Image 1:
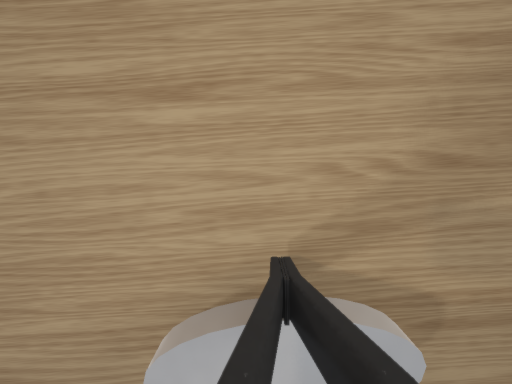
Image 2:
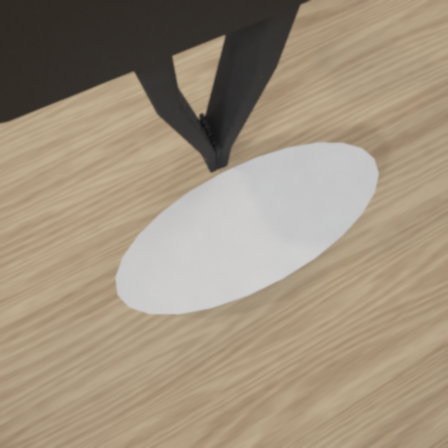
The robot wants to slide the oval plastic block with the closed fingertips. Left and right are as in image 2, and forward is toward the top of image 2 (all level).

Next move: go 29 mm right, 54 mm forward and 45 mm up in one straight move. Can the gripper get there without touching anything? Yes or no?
Yes
